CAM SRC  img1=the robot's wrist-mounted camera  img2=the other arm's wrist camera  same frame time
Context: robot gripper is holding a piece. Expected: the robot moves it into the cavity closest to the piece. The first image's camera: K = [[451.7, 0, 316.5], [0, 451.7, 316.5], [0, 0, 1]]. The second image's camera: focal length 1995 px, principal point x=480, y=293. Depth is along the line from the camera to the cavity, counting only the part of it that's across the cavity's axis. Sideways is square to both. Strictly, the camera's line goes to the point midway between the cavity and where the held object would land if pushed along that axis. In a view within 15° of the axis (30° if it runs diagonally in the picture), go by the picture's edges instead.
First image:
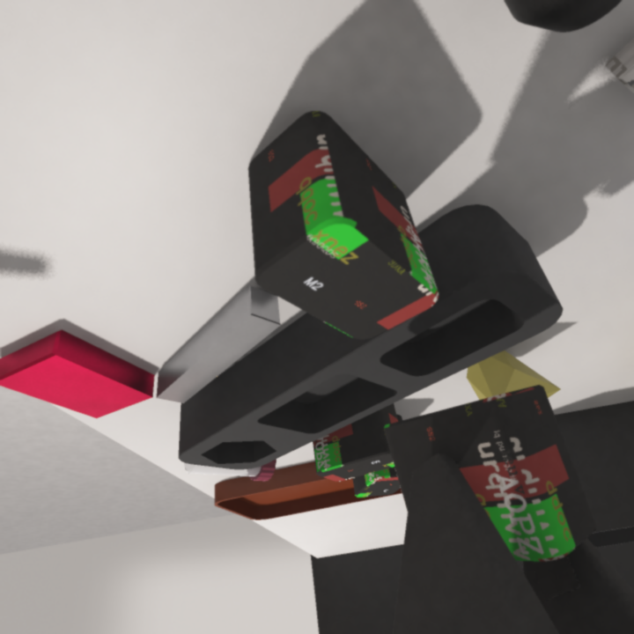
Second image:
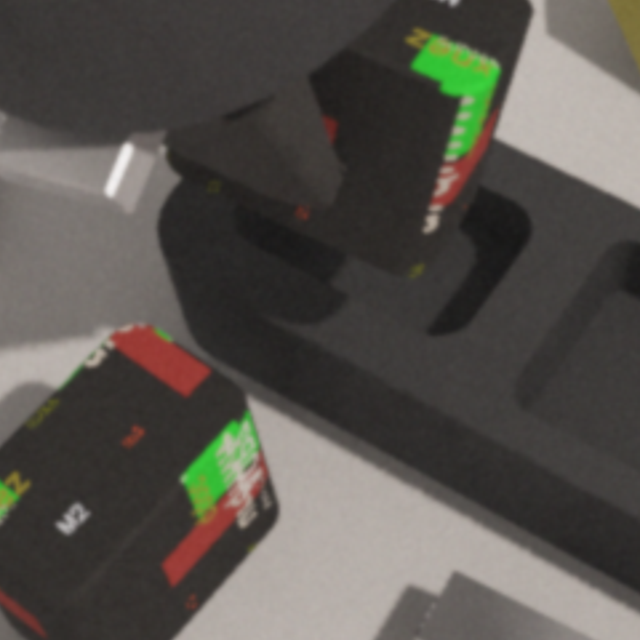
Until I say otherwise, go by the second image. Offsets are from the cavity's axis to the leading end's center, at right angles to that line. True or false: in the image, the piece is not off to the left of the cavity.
False
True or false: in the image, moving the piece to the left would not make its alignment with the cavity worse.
False
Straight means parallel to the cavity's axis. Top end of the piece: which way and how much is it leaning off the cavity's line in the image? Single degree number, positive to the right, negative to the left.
18°
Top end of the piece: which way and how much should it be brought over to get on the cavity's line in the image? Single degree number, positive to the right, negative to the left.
-18°
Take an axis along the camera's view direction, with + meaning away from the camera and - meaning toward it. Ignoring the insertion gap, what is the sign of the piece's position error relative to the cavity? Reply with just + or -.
-
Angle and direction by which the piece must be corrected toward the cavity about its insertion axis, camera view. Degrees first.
10° clockwise
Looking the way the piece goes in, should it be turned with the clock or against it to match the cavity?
With it
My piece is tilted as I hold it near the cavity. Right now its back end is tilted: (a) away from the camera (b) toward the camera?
a
